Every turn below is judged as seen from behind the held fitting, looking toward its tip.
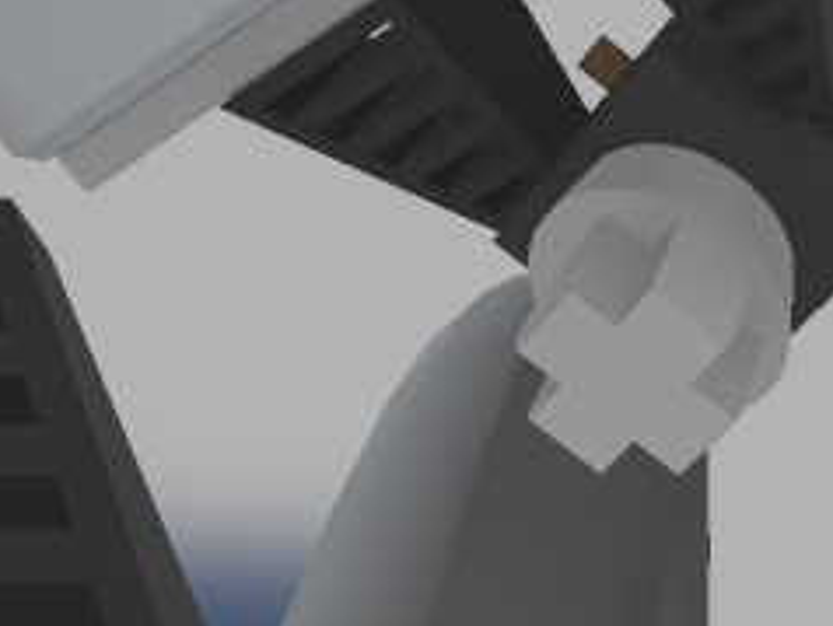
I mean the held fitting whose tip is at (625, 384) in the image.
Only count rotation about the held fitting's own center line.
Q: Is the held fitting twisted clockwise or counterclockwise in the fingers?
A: Clockwise
